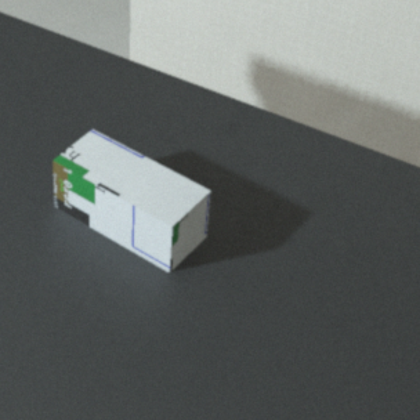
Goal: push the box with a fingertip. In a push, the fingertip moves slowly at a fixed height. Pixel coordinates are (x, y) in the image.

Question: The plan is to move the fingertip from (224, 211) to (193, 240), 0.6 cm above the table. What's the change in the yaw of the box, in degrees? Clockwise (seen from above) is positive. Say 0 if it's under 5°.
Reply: 18
